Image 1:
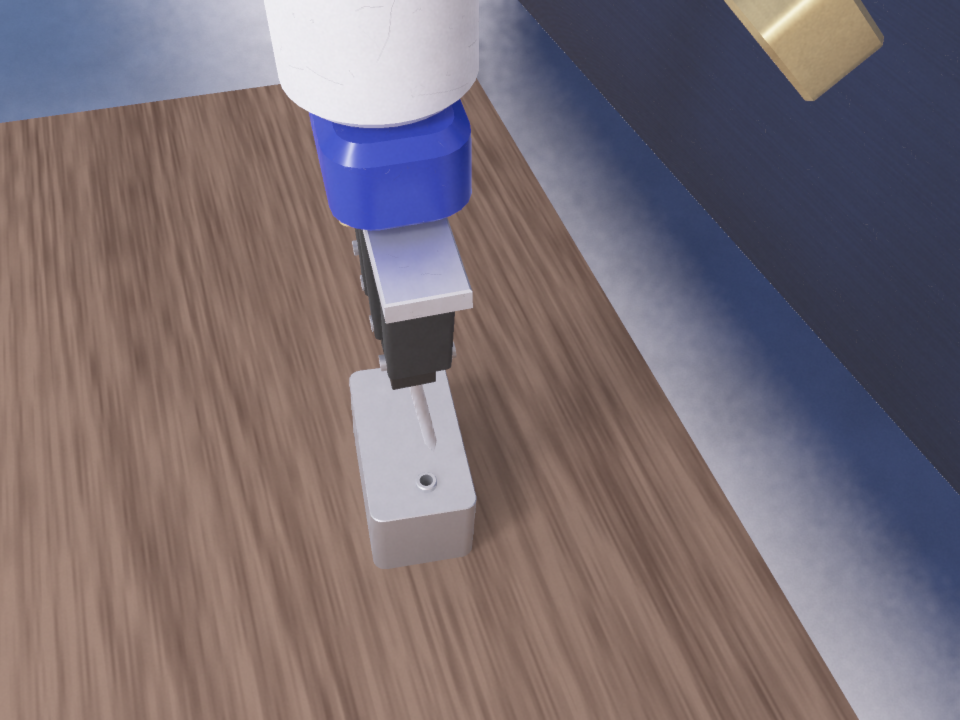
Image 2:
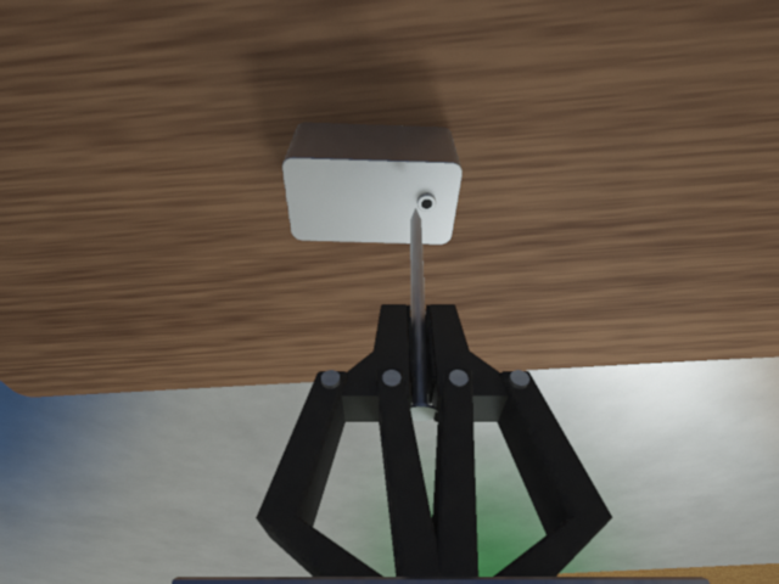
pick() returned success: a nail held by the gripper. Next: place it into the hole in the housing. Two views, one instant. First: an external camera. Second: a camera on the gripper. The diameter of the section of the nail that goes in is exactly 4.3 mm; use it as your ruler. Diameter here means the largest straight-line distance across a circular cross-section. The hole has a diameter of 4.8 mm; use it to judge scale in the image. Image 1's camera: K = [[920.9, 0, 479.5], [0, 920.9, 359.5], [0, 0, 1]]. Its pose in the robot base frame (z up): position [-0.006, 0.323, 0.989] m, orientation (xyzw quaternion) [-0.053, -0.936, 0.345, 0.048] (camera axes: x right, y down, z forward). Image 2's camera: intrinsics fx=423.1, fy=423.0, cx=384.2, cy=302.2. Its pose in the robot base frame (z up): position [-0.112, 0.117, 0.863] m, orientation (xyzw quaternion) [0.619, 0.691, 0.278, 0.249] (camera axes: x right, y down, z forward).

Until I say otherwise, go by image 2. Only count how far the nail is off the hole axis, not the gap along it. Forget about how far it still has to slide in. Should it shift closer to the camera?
No
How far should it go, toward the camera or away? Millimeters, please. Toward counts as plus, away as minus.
-4.3 mm
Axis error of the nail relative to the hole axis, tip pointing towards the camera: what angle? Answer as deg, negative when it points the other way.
9.1
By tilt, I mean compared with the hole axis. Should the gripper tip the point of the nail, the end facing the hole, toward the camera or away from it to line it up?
Away from it
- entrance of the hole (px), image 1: (426, 480)
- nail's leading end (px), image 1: (433, 451)
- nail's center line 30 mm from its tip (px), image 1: (419, 399)
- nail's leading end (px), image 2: (415, 208)
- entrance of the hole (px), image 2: (426, 203)
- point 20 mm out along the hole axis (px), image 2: (430, 232)
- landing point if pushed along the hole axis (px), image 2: (414, 196)
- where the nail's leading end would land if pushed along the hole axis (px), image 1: (433, 466)
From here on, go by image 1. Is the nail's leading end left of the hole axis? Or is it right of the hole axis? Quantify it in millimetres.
right, 2.3 mm
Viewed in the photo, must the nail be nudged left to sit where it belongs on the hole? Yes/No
Yes
